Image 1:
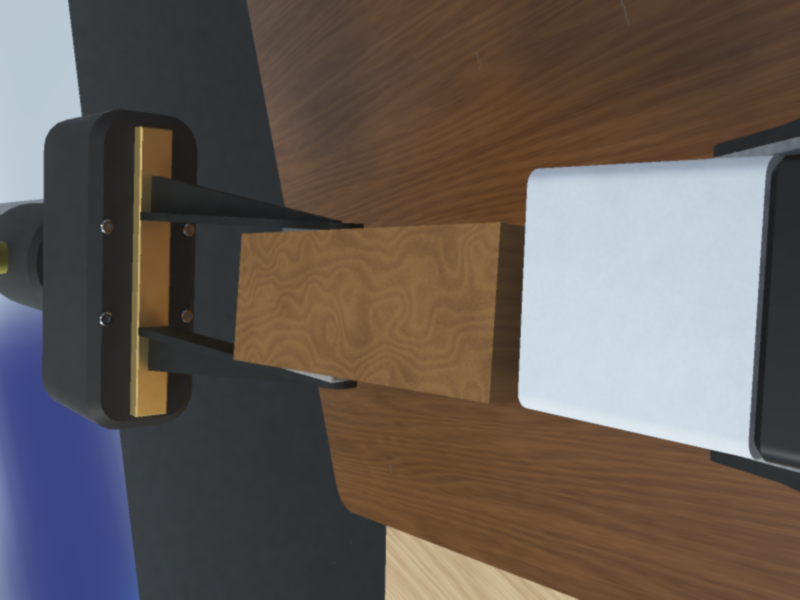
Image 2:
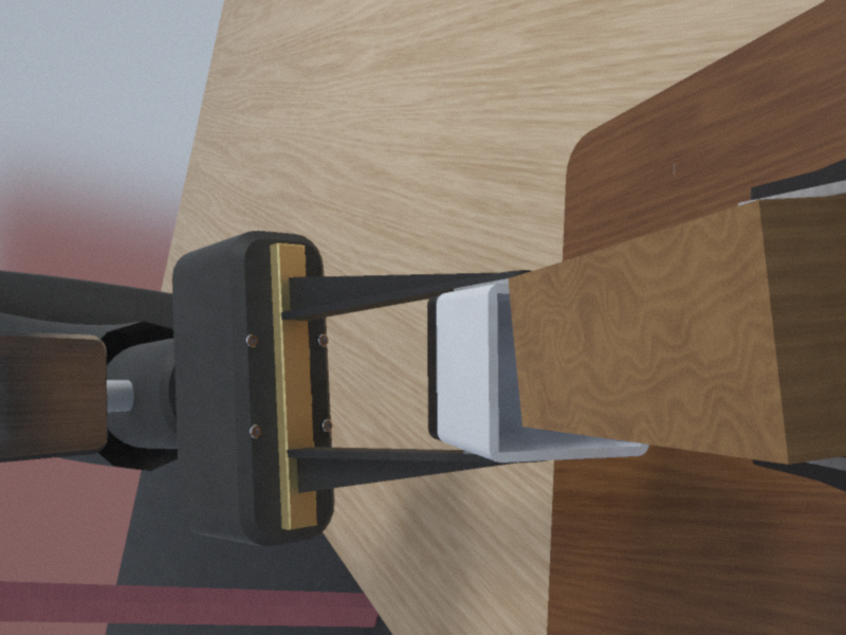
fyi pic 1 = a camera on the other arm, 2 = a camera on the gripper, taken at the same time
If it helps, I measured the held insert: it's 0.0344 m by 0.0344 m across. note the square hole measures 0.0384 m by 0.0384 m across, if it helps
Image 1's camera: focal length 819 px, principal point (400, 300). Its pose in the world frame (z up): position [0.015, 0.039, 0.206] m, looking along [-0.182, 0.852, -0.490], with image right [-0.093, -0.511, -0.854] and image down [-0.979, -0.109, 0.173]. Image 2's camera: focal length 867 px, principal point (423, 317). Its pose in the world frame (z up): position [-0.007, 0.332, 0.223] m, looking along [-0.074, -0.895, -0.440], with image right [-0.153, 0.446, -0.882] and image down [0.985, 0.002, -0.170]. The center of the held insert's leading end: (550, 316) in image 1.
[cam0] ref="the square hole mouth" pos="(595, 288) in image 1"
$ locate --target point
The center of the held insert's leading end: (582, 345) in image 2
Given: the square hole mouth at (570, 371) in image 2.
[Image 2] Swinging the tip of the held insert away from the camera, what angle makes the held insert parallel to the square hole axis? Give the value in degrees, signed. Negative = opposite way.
-1
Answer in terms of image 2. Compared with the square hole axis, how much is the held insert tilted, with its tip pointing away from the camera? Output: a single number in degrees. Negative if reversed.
1
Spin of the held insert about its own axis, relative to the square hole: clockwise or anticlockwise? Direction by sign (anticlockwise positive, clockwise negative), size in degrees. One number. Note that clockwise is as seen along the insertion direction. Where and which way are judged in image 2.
5
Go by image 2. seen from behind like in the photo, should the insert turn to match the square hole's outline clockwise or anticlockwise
clockwise
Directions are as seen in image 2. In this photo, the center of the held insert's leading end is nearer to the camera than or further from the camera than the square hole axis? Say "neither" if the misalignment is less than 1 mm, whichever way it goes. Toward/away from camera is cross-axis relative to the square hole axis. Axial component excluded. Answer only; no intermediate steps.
nearer
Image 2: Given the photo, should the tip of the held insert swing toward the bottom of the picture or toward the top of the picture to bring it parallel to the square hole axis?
up
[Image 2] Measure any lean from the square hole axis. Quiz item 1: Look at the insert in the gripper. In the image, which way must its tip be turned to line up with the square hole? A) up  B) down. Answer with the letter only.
A
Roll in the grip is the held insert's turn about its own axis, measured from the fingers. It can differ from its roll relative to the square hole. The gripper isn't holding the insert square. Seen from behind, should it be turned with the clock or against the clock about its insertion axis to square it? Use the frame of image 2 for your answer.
It should be turned with the clock.
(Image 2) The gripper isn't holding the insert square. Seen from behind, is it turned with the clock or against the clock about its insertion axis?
It's turned against the clock.
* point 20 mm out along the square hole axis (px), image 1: (516, 282)
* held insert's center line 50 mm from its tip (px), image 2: (703, 335)
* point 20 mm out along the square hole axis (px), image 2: (609, 374)
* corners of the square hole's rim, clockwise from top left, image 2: (497, 293), (638, 294), (640, 446), (498, 452)
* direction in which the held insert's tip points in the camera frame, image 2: [-0.26, 0.07, 0.96]
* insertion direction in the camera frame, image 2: [-0.28, 0.03, 0.96]
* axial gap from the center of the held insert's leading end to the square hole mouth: 9.5 mm
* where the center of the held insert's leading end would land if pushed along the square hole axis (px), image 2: (565, 345)
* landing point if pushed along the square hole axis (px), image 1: (589, 320)
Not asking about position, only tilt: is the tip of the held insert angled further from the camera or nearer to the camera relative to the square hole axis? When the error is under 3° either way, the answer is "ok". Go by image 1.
ok
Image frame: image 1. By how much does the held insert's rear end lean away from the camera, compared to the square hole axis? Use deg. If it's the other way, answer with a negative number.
-1
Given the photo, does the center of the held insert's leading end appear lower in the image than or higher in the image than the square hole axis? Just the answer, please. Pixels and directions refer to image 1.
lower
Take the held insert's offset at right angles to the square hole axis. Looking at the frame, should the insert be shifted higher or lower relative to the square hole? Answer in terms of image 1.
Higher
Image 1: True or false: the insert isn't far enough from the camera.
True
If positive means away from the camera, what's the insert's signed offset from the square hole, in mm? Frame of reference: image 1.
-0.8 mm
